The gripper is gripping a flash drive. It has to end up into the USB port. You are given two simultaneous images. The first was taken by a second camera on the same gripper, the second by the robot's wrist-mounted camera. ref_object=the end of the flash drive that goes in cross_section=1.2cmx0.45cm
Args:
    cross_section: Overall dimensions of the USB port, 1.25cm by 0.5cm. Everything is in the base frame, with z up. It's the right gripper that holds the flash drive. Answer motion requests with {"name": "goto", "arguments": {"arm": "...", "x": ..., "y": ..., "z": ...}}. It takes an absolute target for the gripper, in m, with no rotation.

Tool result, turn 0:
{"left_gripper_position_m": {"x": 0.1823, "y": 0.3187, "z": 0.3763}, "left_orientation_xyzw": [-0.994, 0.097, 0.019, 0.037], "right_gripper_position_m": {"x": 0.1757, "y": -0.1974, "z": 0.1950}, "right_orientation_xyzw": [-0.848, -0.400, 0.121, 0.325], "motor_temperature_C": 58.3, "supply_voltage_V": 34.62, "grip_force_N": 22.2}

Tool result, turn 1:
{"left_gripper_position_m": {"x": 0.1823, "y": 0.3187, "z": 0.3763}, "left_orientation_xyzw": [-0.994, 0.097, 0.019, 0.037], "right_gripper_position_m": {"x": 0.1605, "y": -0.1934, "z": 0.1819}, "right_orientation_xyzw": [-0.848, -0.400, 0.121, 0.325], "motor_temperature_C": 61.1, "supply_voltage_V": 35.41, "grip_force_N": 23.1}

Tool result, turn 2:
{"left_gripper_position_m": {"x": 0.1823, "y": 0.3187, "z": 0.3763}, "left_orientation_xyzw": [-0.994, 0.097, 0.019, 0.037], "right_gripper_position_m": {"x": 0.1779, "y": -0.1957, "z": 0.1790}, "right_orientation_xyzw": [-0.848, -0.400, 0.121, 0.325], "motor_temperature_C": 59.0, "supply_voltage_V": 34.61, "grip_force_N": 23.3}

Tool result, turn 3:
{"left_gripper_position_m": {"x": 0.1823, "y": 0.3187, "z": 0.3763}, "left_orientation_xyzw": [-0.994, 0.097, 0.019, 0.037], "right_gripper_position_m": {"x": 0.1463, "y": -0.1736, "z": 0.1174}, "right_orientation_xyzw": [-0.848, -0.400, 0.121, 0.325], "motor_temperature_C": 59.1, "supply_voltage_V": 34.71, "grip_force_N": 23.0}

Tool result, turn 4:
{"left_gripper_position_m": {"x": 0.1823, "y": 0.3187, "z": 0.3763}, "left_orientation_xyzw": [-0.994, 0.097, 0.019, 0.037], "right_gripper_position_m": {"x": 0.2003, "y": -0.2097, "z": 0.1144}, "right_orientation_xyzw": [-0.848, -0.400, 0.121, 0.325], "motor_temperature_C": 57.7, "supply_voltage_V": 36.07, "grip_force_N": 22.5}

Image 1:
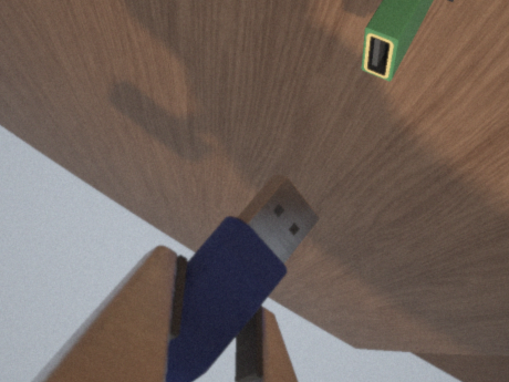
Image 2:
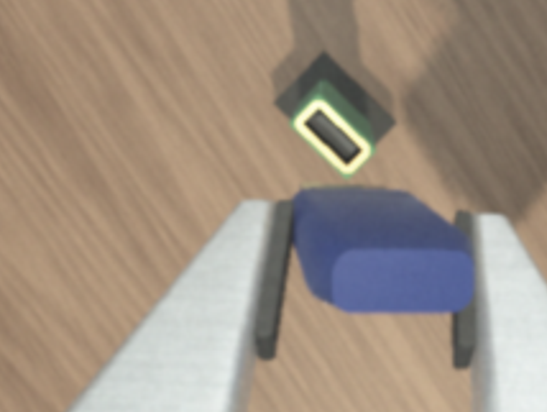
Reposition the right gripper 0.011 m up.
{"name": "goto", "arguments": {"arm": "right", "x": 0.2003, "y": -0.2097, "z": 0.1254}}
